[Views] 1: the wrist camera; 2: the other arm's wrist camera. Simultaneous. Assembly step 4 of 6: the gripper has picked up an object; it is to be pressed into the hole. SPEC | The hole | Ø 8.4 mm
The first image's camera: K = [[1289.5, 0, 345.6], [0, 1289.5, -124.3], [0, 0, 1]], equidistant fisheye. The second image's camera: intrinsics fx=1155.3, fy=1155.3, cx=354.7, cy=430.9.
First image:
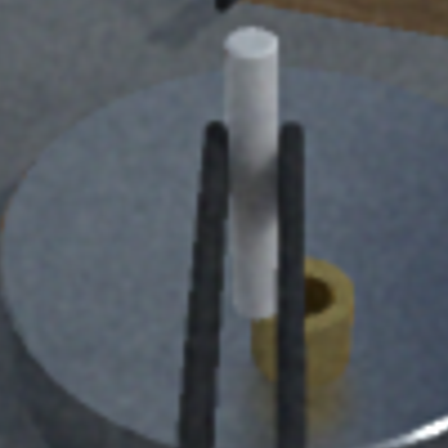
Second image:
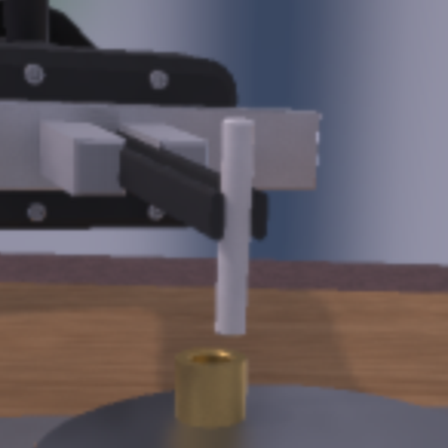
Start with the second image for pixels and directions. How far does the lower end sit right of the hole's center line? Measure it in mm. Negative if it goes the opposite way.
3.9

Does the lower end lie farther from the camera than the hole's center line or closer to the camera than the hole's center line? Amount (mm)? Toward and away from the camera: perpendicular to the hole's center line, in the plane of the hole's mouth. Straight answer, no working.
farther, 7.7 mm

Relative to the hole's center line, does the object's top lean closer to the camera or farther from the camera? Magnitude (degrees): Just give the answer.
closer, 1.0°

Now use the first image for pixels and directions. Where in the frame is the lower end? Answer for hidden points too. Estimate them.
(256, 305)

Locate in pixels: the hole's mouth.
(303, 292)

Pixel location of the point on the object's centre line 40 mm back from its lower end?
(251, 67)

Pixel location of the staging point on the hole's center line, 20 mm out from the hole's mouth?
(307, 189)

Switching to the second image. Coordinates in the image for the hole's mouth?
(211, 357)

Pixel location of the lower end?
(230, 333)

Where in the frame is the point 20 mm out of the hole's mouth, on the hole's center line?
(211, 261)

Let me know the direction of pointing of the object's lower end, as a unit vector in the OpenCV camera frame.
[-0.08, 0.93, 0.35]

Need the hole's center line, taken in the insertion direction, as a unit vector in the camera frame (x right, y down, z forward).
[-0.05, 0.94, 0.33]

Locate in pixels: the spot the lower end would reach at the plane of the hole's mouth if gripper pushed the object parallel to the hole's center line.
(229, 347)

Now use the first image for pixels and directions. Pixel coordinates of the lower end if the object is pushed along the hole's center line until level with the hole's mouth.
(256, 321)

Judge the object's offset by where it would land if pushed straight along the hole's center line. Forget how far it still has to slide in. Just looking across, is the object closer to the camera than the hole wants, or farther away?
closer
